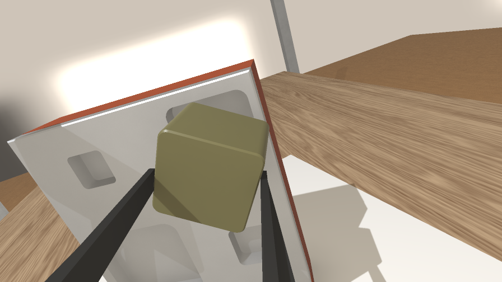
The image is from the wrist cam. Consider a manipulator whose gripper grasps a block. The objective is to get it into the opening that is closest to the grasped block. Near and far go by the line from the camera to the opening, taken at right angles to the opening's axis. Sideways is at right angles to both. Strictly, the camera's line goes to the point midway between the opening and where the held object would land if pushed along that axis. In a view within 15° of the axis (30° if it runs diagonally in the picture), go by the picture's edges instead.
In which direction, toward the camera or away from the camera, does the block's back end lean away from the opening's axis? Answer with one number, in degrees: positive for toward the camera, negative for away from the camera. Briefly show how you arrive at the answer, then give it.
If it were straight, the block would be seen about 27° from end-on
It's seen about 31° from end-on
Its back end leans 31 - 27 = 4° away from the camera, so its leading end points toward the camera
Answer: -4
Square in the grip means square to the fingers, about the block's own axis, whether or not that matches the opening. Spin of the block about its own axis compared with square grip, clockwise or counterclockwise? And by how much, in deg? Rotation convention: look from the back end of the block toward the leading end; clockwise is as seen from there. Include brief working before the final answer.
Across its leading end, its midline runs from (184, 137) to (259, 157)
Square in the fingers, that would run from (184, 145) to (260, 150)
So it's rolled about 13° clockwise
Answer: 13° clockwise
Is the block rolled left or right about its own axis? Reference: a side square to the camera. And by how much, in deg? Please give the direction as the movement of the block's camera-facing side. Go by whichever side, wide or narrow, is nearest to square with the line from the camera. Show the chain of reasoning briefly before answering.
Across its leading end, its midline runs from (184, 137) to (259, 157)
Square to the camera, that would run from (185, 131) to (257, 163)
So it's rolled about 11° left
Answer: 11° left
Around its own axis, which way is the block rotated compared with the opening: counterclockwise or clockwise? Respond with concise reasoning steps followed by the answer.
Across its leading end, its midline runs from (184, 137) to (259, 157)
Matched to the opening, that would run from (187, 155) to (259, 139)
So it's rolled about 30° clockwise
Answer: clockwise
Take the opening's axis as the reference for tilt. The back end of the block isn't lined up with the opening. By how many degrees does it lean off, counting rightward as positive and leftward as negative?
-2°
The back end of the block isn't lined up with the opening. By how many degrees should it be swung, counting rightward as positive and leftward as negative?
+2°
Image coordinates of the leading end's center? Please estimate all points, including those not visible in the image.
(221, 147)
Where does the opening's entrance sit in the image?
(216, 138)
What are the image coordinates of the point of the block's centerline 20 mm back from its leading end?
(213, 165)
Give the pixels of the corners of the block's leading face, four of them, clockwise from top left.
(189, 101), (269, 123), (250, 188), (180, 169)
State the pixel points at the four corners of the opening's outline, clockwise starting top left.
(162, 110), (244, 86), (268, 164), (193, 181)
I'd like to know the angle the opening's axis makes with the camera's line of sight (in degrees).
25
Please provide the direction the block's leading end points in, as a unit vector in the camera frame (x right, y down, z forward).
[0.11, -0.44, 0.89]
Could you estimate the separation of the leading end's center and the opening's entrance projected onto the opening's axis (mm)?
10.2
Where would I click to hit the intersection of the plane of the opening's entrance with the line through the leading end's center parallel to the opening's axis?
(224, 140)
